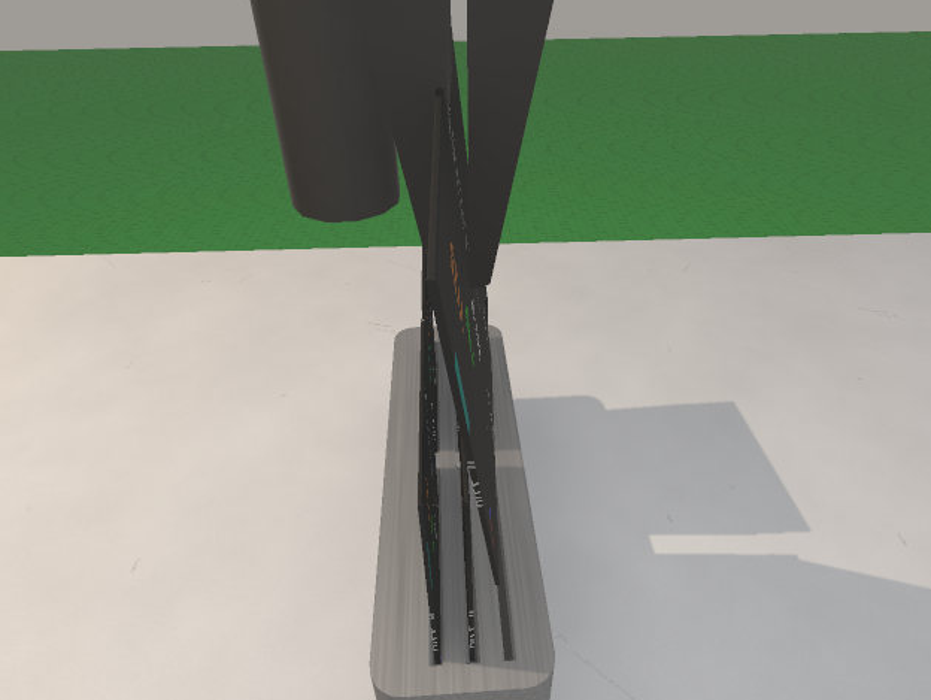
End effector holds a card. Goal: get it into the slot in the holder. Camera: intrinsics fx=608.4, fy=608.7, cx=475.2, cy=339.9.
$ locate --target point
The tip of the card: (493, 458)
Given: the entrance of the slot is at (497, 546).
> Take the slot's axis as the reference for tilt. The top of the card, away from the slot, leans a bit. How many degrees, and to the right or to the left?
4° to the left
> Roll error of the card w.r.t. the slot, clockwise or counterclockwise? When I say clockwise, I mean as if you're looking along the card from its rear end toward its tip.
Clockwise
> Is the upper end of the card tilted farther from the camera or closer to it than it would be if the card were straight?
closer
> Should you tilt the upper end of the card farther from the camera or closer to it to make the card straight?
farther
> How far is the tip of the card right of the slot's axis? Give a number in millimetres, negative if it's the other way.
-1.1
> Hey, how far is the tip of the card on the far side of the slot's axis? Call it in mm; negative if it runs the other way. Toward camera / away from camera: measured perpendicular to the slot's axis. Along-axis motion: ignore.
0.6
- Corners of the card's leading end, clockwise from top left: (488, 363), (491, 363), (499, 577), (494, 577)
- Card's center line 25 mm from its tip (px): (483, 397)
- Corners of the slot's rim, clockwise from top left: (485, 465), (491, 464), (512, 655), (504, 656)
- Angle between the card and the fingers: 18 degrees
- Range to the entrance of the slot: 16.1 cm
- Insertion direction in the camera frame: [0.01, 0.80, 0.59]
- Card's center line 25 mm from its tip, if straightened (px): (493, 369)
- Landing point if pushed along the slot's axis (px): (492, 544)
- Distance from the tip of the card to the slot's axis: 1.3 mm
